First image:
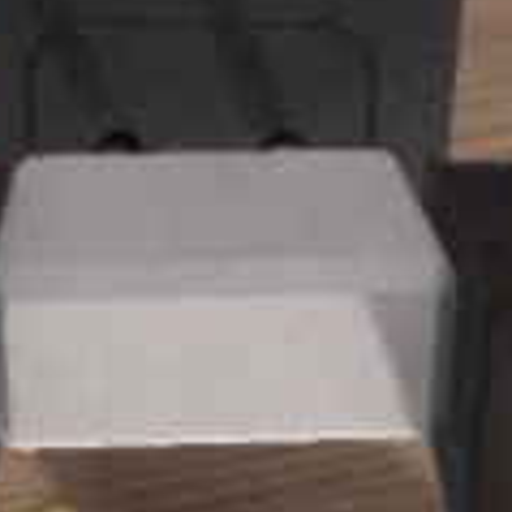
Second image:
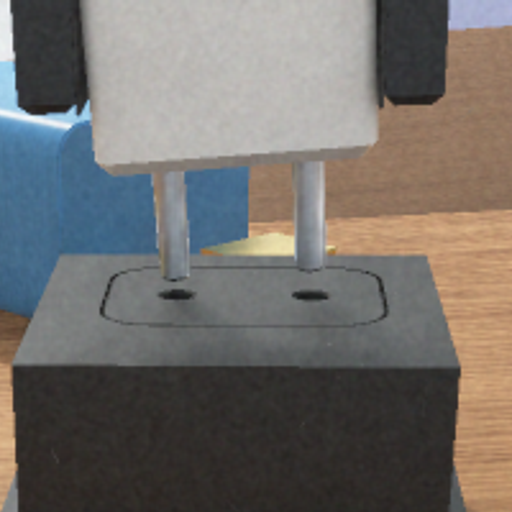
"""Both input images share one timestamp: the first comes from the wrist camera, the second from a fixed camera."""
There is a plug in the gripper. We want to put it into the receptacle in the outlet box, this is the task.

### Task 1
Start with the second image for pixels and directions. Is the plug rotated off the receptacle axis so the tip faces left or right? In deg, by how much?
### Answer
right, 4°
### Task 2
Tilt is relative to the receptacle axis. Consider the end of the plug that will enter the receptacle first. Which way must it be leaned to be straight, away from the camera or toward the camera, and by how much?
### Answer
Toward the camera, 4°
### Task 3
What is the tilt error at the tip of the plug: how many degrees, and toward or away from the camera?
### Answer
4° away from the camera
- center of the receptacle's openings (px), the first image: (200, 151)
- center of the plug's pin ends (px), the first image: (201, 162)
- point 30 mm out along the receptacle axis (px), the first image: (190, 291)
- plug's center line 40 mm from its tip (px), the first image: (220, 347)
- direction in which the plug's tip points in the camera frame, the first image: [-0.05, -0.33, 0.94]
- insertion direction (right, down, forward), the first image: [0.02, -0.39, 0.92]
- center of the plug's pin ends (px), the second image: (243, 272)
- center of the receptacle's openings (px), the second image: (244, 295)
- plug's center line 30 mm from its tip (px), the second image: (230, 46)
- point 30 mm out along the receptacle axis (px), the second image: (248, 69)
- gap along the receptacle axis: 0.003 m
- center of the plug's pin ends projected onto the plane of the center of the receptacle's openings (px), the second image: (242, 295)
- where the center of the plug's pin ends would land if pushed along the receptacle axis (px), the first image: (202, 150)
